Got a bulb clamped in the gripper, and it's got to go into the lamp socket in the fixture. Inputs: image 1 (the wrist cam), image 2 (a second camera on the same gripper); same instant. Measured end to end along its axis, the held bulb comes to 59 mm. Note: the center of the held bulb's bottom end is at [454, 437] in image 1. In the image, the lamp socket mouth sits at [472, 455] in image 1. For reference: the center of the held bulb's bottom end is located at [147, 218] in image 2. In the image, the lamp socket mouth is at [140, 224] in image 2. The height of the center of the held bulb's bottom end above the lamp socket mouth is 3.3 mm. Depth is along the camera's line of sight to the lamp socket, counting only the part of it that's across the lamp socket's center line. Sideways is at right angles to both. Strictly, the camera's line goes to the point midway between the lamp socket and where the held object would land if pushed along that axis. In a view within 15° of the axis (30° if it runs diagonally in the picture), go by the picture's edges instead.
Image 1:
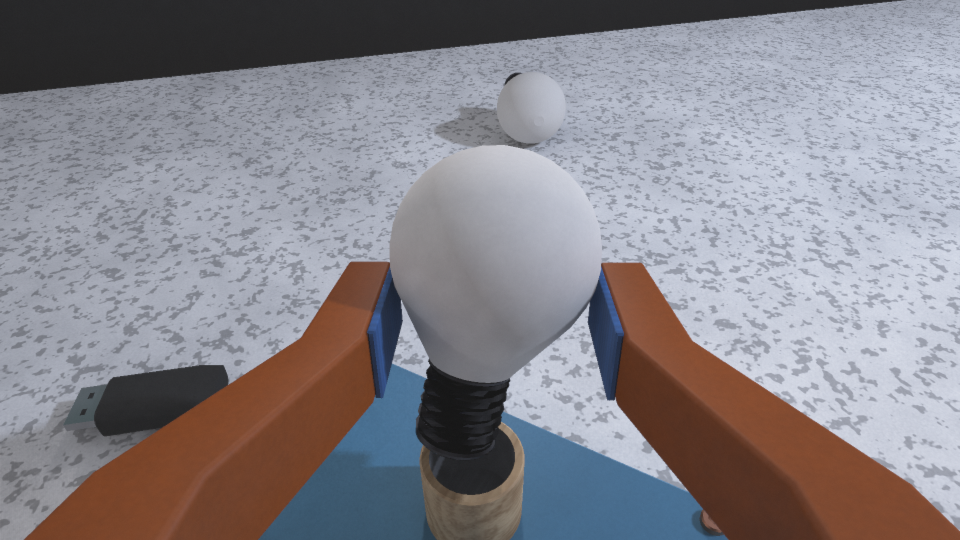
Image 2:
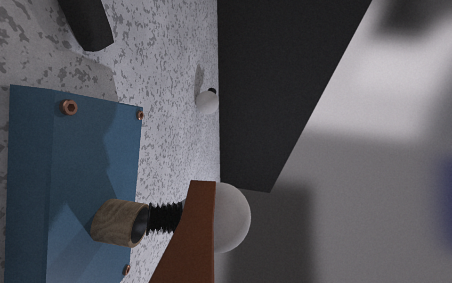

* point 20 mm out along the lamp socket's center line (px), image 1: [469, 388]
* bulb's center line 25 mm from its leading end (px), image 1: [479, 323]
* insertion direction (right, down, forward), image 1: [0.01, 0.80, 0.60]
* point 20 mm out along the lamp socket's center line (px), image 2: [177, 231]
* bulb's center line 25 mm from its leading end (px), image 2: [194, 216]
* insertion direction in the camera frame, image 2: [-0.99, -0.13, 0.07]
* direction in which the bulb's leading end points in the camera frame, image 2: [-0.93, -0.10, -0.35]
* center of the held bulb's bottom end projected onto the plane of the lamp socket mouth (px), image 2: [141, 217]
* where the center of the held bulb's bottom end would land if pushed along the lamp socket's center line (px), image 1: [455, 447]
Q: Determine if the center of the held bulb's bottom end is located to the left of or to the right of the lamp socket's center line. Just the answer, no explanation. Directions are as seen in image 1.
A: left
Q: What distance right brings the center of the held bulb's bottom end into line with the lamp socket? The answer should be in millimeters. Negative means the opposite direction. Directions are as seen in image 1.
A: 3
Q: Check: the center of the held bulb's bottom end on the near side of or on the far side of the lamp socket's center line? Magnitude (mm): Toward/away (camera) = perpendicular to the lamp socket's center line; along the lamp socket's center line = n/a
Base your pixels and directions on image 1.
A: 2 mm to the far side
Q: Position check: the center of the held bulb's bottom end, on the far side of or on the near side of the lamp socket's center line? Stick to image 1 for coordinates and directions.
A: far side
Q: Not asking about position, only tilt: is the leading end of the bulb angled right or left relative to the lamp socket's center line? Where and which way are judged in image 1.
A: left
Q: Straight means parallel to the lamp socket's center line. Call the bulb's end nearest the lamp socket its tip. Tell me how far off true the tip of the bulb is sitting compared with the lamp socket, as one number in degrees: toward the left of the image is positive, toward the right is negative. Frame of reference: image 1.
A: 14°
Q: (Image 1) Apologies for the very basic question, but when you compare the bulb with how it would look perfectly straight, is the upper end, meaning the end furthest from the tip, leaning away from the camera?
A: Yes
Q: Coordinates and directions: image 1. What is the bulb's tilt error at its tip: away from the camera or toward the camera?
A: The tip is off by 21° toward the camera.
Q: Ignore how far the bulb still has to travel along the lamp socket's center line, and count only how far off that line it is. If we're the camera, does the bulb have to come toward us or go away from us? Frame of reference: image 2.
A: away from us
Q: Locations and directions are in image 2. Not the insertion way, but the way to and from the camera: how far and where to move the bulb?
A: 2 mm farther from the camera
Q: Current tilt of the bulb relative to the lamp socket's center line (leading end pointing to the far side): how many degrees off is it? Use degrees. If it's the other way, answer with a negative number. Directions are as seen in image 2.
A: -22
